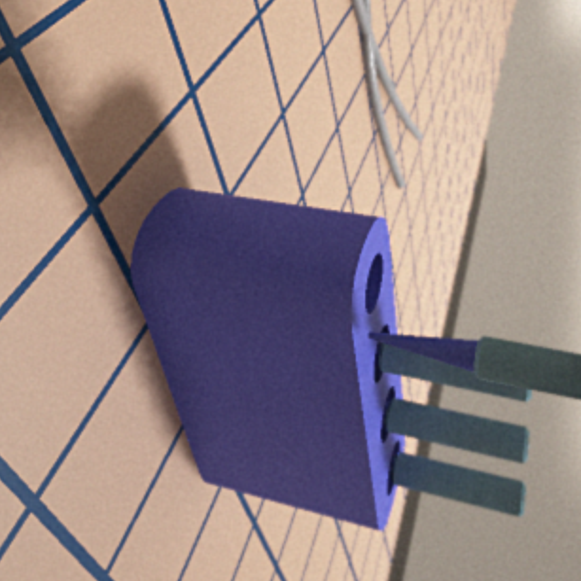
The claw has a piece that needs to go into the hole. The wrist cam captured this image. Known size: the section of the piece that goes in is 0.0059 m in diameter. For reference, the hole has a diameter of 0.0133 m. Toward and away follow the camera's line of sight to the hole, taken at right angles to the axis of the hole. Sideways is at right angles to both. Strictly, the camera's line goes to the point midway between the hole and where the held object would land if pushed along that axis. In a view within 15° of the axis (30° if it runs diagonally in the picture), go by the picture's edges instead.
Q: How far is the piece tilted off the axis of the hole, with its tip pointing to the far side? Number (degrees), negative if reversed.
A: 0
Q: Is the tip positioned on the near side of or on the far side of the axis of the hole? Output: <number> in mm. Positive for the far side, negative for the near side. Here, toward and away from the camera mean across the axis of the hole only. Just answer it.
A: -5.9
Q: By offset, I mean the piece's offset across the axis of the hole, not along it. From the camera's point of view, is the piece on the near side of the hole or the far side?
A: The near side.
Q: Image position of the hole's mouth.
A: [374, 282]
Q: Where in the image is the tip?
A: [368, 335]
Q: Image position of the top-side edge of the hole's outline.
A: [379, 252]
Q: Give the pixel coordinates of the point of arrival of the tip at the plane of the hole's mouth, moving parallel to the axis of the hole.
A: [358, 333]
